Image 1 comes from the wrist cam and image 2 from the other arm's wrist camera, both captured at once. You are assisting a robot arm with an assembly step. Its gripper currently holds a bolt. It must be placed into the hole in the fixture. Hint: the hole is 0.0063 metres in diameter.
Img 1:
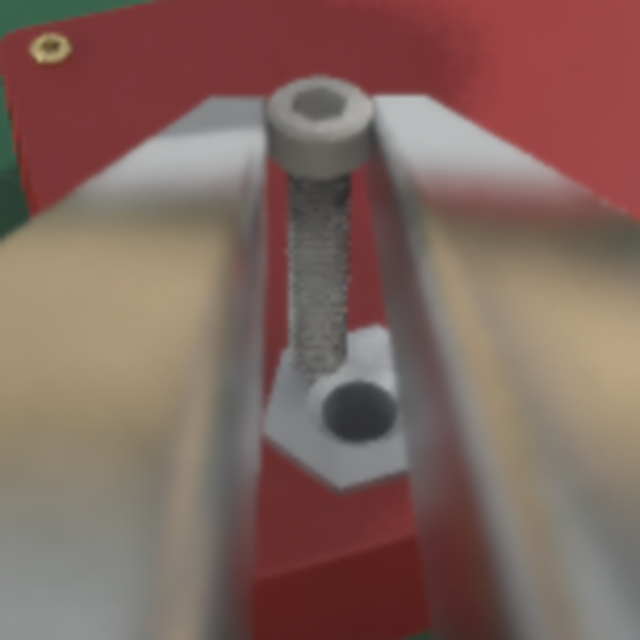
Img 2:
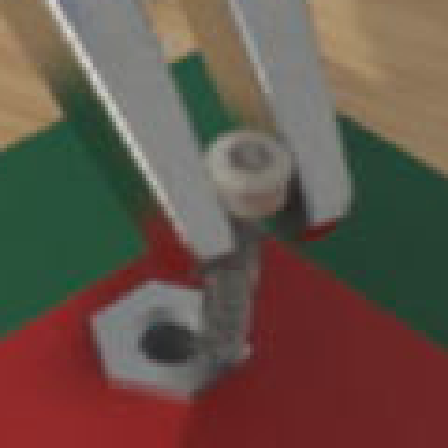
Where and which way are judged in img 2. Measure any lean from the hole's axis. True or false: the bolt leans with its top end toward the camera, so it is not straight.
True

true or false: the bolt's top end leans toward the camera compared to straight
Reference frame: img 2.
true

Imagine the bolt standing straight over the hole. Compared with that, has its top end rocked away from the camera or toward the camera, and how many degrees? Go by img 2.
Toward the camera, 7 degrees.

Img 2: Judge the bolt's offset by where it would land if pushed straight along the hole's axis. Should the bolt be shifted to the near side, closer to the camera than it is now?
No

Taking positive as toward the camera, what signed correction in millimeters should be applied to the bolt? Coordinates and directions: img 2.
-2.1 mm

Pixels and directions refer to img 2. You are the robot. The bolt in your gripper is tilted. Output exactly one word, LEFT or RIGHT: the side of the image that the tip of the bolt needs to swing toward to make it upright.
RIGHT

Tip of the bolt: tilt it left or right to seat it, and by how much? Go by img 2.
Right by 3°

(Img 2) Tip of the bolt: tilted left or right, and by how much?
Left by 3°

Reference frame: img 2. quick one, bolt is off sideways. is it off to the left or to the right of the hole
to the right

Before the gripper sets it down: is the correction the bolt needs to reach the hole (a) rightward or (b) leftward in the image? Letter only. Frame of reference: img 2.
b
